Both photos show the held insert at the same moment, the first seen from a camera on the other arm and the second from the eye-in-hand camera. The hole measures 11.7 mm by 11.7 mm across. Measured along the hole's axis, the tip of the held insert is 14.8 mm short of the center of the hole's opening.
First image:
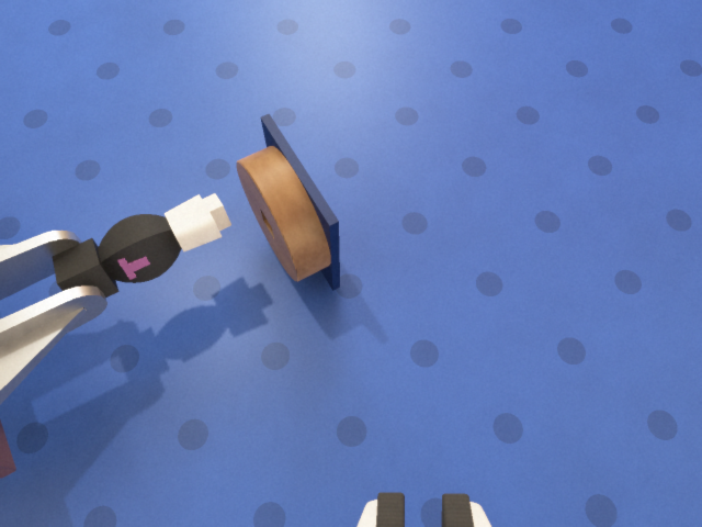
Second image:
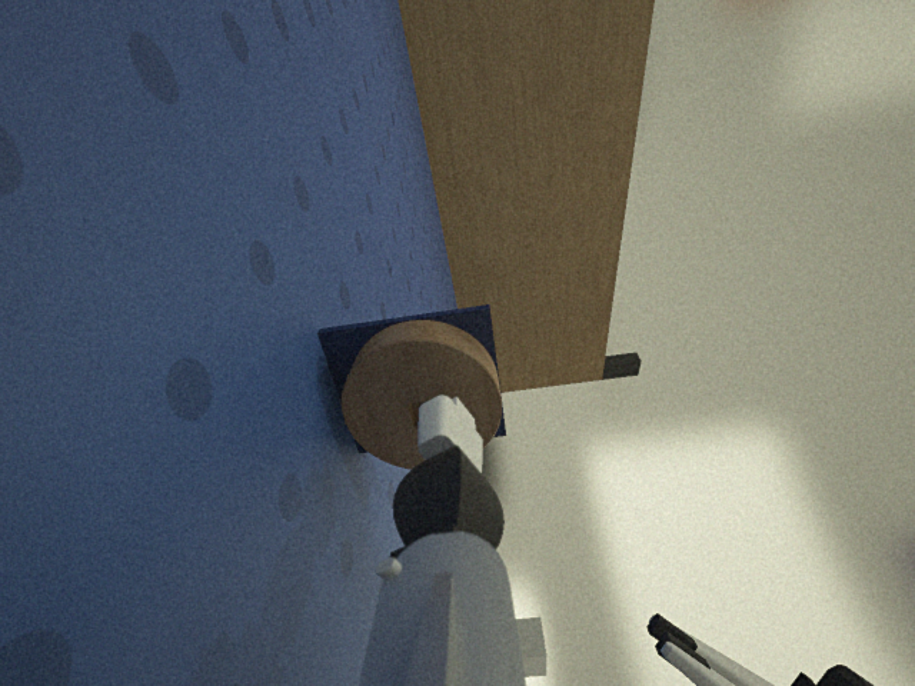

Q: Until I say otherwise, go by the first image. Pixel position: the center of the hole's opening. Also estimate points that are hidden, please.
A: (267, 224)

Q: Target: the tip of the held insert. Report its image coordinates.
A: (223, 209)

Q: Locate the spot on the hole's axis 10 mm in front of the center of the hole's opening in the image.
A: (247, 233)

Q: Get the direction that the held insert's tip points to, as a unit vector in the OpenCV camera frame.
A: [0.86, -0.45, 0.22]

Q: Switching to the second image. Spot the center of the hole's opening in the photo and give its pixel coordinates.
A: (425, 414)

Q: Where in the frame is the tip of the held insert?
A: (451, 414)

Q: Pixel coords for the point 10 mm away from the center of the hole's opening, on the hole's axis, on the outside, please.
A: (423, 431)

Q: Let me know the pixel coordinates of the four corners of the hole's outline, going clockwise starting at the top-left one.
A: (407, 403), (438, 399), (443, 424), (413, 428)

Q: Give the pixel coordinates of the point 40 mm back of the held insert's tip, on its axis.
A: (449, 514)

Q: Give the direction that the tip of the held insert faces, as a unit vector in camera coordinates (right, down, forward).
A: [0.00, -0.46, 0.89]

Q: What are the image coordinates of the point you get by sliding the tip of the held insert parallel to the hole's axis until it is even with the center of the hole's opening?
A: (452, 389)

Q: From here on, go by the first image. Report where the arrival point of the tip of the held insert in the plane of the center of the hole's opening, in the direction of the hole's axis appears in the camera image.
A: (254, 194)

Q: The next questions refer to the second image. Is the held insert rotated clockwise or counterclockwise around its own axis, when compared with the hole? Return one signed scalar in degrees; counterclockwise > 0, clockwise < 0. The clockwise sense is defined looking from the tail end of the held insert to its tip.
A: 24

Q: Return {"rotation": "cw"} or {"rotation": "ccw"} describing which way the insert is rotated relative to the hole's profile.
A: {"rotation": "ccw"}

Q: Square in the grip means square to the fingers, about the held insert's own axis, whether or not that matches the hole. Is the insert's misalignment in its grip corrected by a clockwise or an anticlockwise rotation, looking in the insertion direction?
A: Clockwise

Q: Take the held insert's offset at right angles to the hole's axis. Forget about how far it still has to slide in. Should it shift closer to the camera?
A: No

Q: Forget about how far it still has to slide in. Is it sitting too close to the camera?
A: Yes

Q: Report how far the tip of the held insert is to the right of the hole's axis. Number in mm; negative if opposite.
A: 9.1

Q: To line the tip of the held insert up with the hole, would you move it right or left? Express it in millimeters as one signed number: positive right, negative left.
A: -9.1
